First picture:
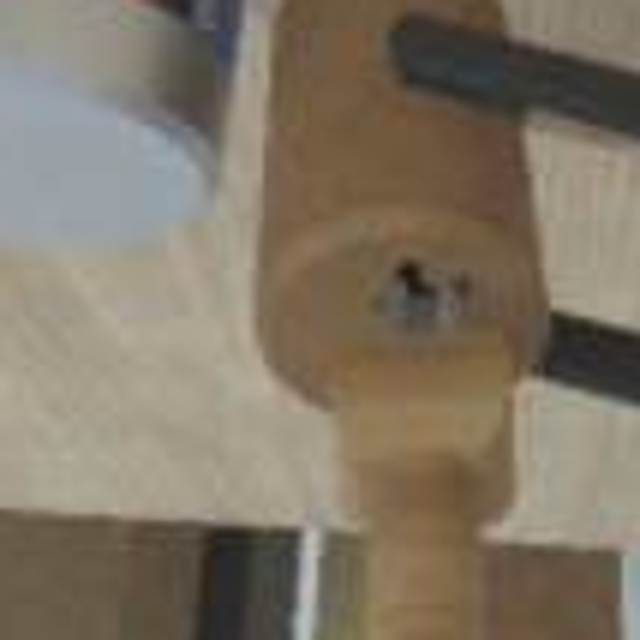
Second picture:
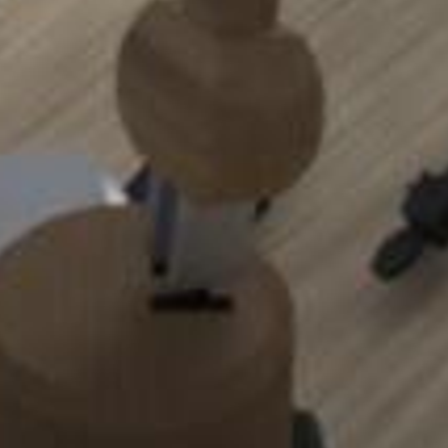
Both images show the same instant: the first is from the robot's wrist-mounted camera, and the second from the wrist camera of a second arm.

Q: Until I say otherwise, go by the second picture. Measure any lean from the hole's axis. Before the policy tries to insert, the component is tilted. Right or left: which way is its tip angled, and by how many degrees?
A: Left, 7 degrees

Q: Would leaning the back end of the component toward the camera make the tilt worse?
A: No

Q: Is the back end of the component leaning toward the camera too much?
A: No

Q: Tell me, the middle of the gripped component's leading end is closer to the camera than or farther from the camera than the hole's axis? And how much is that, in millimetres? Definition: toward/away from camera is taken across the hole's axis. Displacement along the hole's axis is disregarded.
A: 0.1 mm farther

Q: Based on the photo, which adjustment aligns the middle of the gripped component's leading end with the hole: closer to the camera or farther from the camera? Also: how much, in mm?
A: 0.1 mm closer

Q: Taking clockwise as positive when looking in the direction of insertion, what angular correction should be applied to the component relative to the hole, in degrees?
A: 27°

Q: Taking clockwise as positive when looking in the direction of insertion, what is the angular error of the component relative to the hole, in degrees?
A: -27°

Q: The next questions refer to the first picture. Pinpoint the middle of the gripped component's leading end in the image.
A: [422, 309]

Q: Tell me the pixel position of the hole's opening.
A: [422, 295]

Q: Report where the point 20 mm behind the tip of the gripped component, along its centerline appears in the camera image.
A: [423, 439]

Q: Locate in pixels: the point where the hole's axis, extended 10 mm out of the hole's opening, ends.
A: [427, 367]

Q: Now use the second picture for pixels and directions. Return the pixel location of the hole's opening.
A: [190, 285]

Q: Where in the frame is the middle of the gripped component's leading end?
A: [191, 266]

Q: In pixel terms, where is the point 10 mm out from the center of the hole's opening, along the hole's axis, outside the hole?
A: [192, 196]

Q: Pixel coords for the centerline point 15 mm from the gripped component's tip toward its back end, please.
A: [211, 124]

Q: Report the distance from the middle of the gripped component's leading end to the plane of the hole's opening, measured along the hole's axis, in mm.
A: 2.0

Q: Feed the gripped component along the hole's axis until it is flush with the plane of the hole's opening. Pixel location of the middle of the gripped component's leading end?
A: [190, 284]

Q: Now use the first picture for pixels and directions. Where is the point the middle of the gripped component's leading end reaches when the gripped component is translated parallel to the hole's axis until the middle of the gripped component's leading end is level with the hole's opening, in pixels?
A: [421, 295]
